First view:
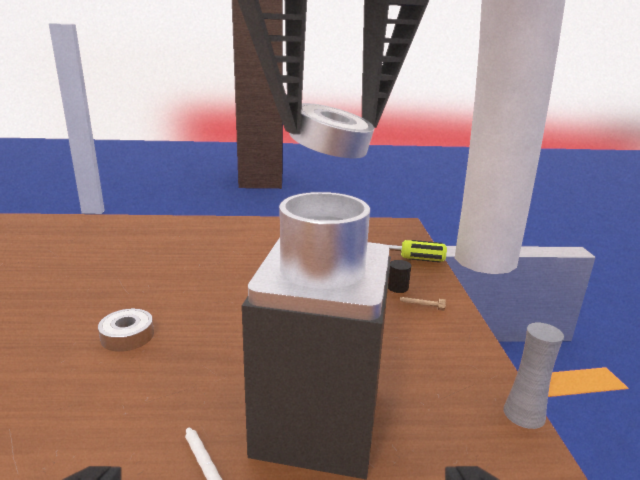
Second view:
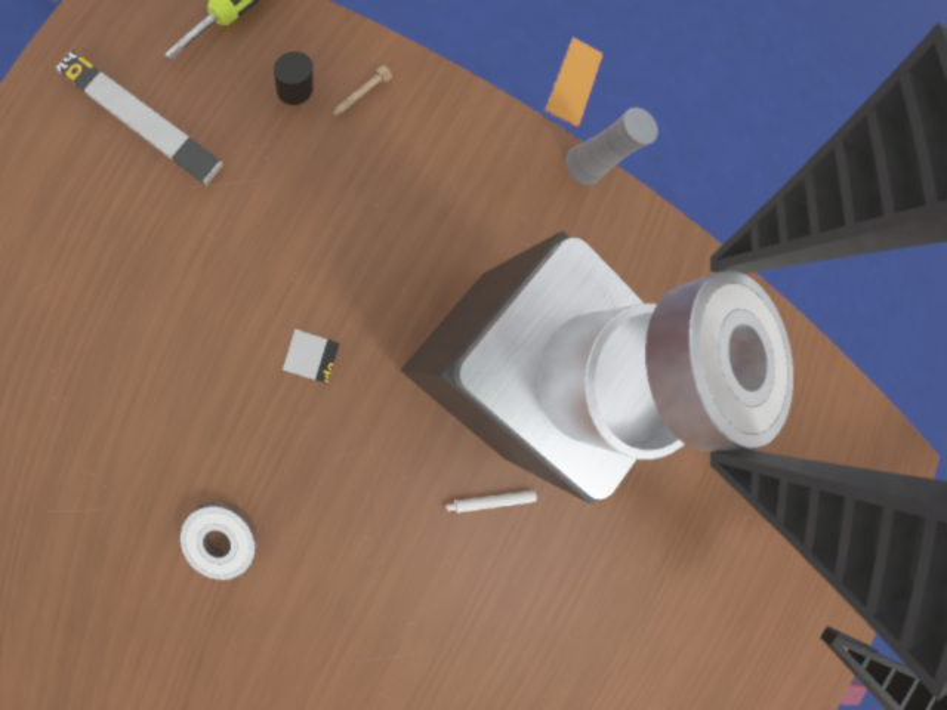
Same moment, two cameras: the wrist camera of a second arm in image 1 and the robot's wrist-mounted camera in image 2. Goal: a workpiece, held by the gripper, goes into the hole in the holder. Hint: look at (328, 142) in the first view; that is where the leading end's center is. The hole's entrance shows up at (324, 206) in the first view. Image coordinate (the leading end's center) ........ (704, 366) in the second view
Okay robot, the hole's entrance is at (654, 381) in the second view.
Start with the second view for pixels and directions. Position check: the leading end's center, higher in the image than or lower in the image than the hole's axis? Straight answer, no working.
higher
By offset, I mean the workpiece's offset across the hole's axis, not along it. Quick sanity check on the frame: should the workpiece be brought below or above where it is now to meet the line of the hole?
Below
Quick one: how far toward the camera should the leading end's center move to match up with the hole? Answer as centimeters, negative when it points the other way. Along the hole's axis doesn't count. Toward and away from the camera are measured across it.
-0.75
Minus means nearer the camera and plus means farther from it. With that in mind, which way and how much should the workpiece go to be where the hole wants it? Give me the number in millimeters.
+7.5 mm
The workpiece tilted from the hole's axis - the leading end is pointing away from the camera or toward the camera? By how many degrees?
toward, 10°
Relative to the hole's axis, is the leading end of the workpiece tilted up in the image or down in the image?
down
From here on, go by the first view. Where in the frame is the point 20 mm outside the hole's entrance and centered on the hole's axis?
(326, 170)
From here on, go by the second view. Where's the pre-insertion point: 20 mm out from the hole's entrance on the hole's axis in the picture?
(694, 384)
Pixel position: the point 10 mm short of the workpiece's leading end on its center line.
(735, 360)
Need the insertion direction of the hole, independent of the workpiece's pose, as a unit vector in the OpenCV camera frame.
[-0.27, 0.00, 0.96]
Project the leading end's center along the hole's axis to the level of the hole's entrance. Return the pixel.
(635, 365)
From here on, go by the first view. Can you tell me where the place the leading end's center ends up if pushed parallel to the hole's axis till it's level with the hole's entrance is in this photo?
(326, 200)
